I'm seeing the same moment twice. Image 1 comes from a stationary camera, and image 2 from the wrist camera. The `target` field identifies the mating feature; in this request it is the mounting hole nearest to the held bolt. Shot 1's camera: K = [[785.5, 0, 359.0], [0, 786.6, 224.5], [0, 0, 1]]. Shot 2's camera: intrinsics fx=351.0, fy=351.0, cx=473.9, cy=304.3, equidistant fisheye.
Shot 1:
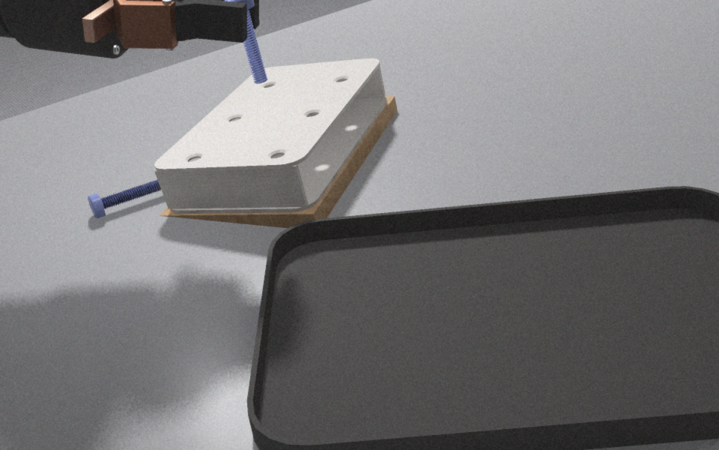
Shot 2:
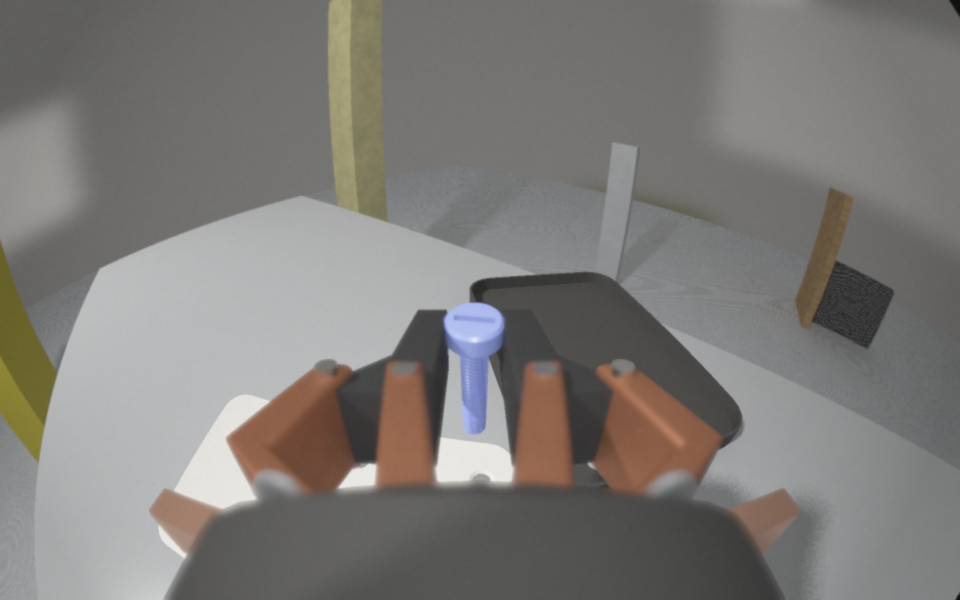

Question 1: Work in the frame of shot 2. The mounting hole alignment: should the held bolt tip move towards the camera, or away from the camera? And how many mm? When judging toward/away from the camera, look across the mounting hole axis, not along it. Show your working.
Shot 2: tip at [474, 425], mounting hole at [481, 480]
Shot 1: tip at [261, 81], mounting hole at [277, 153]
Let g be the gap along the axis, d the offset away from shot 2's camera, and s the offset to the right in shot 2
s ≈ -3.3 mm
In shot 2 it looks 19.0 mm out along the axis: 0.41 g + 0.91 d + 0.02 s = 19.0
In shot 1 it looks 41.2 mm out along the axis: 0.92 g - 0.15 d - 0.36 s = 41.2
Solving: g = 43.7 mm, d = 1.3 mm
So: 1.3 mm towards
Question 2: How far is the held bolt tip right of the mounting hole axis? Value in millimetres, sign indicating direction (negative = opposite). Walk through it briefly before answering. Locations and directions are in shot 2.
Tip at [474, 425], mounting hole at [481, 480]
Gap along the axis ≈ 43.6 mm
Pushed straight in, it lands at [474, 478]
Its miss has a component of 7.4 px left
Scale that way ≈ 2.27 px/mm
Offset = 7.4 / 2.27 = 3.3 mm
So: -3.3
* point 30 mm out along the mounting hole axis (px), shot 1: [263, 106]
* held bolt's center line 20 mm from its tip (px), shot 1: [251, 46]
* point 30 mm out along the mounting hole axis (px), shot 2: [483, 447]
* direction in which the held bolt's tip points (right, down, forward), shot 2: [0.00, 0.80, 0.60]
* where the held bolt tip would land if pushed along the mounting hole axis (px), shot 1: [280, 151]
